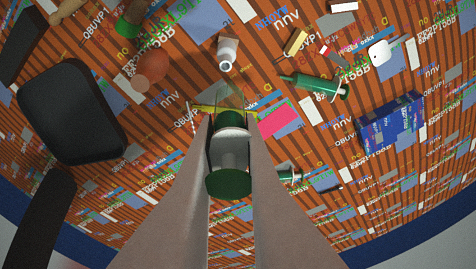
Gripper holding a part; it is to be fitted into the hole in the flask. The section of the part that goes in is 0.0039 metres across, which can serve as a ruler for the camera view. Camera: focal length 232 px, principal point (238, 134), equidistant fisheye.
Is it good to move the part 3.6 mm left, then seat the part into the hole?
No. Tilt the part's tail end 3° toward the camera, pivoting on its tip. Then make that move, and push it straight in.
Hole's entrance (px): (225, 66)
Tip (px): (229, 82)
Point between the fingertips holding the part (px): (229, 127)
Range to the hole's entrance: 17.4 cm
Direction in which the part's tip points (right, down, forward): [-0.02, -0.67, 0.74]
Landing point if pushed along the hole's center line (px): (230, 66)
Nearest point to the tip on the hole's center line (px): (224, 82)
